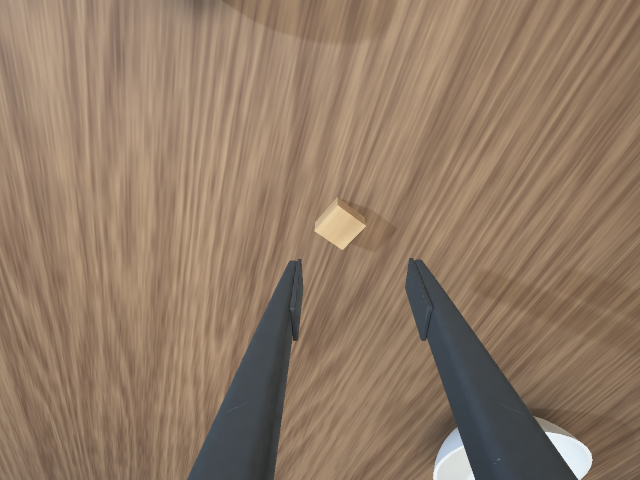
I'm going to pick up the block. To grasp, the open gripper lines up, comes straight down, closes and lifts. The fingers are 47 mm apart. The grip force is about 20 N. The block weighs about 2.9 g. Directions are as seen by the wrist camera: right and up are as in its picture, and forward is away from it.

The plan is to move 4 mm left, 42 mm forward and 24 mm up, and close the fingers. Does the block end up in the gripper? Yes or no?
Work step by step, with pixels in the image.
Open fingertips: (299, 225) and (380, 224)
Their height above the table: 8 mm
Way in: clear.
The fingers overlap it by 3 mm from their tips.
Width at the pads: 29 mm
Once gripped, the pads press on it head-on.
Weight: about 2.9 g
Center of mass: (339, 224), 0 mm horizontally from the middle of where it's gripped
The pads can hold that.
Answer: Yes

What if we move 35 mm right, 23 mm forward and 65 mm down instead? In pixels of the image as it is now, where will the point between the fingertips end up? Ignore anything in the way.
(417, 394)

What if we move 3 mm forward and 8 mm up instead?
(353, 255)

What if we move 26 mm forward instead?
(349, 268)

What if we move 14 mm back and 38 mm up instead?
(358, 184)
